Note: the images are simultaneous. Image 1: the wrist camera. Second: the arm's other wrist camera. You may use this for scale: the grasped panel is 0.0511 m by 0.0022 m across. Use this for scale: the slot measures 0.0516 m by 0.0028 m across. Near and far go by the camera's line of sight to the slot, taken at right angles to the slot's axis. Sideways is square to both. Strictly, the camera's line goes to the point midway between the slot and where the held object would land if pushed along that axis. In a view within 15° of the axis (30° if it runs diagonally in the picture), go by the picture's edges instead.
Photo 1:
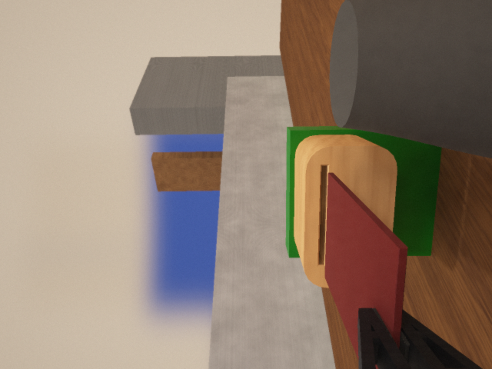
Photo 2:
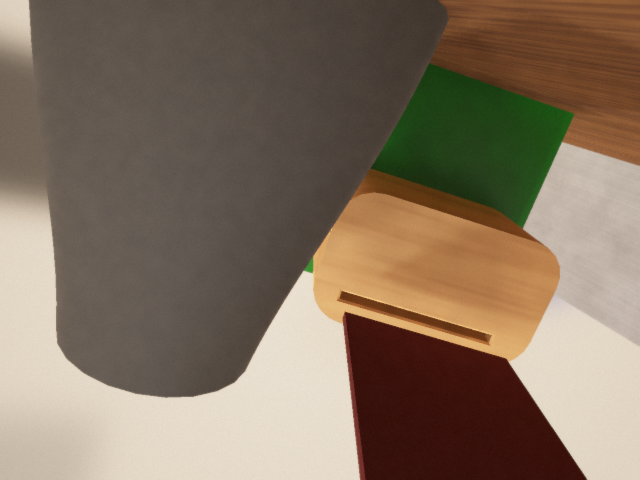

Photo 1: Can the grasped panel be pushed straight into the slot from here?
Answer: Yes. It's lined up and straight, so slide it straight in.
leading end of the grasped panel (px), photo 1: [328, 226]
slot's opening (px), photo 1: [323, 217]
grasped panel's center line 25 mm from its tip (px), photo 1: [340, 247]
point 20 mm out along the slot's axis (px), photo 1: [331, 231]
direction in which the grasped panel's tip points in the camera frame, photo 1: [0.00, -0.24, 0.97]
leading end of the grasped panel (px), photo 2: [425, 338]
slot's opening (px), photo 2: [417, 318]
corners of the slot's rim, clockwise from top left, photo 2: [342, 291], [492, 336], [489, 343], [339, 299]
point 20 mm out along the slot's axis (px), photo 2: [429, 349]
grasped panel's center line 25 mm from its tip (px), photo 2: [445, 385]
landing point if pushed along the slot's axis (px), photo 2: [417, 318]
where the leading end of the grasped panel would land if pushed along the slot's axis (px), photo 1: [323, 217]
